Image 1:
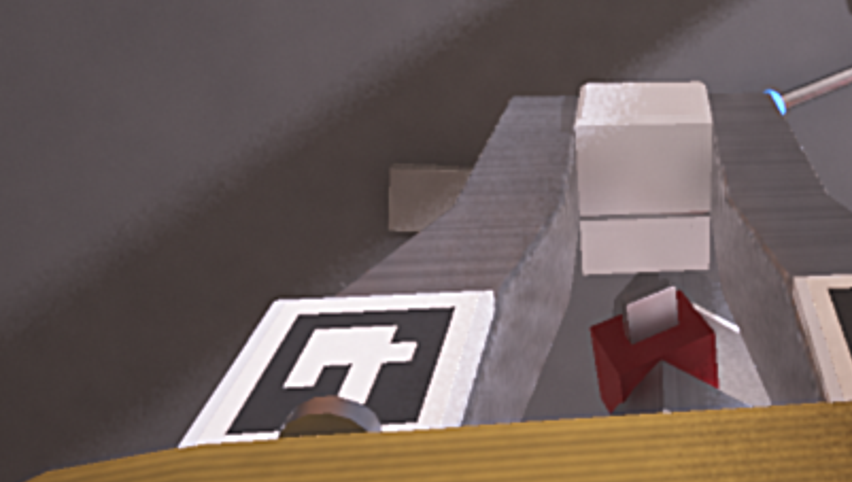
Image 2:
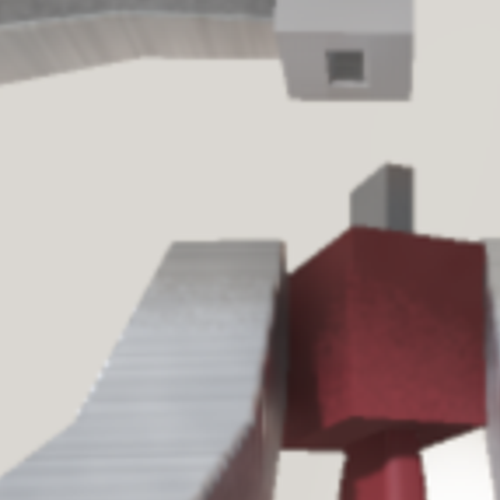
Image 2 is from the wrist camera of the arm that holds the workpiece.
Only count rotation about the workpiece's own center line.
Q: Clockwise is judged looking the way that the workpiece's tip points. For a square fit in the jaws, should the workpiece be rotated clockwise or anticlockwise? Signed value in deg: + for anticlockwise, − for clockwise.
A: 24
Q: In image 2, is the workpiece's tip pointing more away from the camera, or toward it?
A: away
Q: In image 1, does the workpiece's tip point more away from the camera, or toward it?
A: toward
